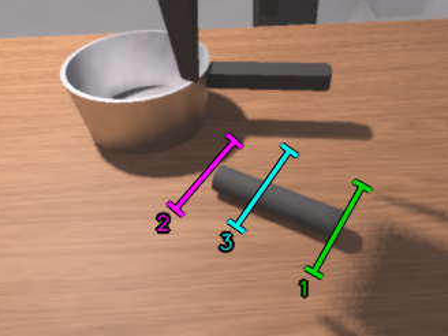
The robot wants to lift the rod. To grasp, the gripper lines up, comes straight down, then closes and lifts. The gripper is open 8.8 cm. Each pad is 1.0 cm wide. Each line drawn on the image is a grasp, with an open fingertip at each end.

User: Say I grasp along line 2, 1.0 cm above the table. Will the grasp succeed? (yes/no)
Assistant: no
